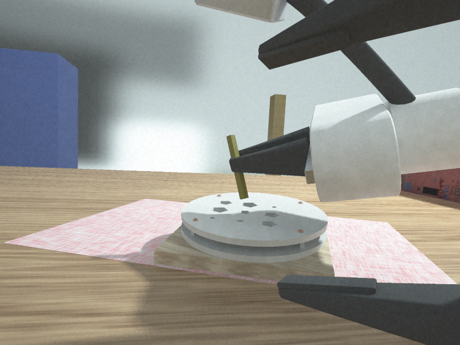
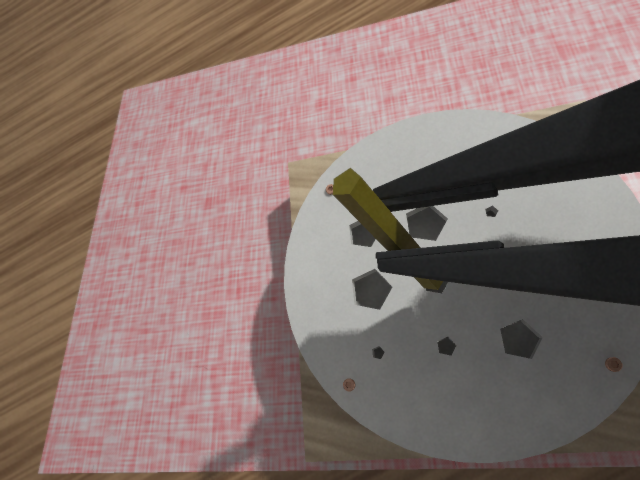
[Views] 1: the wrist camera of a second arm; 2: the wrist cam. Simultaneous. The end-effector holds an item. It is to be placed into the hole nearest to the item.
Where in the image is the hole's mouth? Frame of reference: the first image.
(245, 212)

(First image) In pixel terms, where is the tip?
(244, 198)

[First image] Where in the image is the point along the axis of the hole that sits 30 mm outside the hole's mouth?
(246, 179)

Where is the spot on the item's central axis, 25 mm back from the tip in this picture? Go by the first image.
(238, 170)

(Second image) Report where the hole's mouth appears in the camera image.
(435, 281)

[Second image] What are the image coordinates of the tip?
(433, 279)

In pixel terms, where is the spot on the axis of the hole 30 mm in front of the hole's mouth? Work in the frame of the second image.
(434, 260)

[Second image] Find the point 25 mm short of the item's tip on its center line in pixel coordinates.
(402, 245)

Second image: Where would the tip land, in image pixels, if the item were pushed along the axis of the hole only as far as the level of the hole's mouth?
(433, 287)

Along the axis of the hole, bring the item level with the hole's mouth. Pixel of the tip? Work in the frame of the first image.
(243, 212)

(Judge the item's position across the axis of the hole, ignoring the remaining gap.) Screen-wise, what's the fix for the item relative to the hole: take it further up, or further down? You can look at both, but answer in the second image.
Take it further up on the screen.

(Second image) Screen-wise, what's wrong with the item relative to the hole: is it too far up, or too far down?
It's too far down on the screen.

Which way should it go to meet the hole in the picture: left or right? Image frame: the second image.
Right

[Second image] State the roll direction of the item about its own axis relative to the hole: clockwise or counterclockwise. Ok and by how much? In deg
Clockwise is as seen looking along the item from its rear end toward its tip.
2° clockwise

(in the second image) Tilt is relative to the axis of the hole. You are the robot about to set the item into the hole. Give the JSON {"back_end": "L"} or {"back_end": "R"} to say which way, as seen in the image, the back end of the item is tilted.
{"back_end": "L"}

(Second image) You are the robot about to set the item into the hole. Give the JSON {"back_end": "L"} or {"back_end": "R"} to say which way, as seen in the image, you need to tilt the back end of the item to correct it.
{"back_end": "R"}

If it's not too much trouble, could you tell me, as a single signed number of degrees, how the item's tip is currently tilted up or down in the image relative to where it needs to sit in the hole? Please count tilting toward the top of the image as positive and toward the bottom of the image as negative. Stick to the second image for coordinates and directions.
-13°

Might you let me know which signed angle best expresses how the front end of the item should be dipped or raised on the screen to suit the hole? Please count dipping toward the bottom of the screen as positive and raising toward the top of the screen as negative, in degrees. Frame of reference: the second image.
-13°

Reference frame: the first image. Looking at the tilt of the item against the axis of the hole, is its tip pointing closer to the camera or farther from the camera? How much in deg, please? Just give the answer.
18° closer
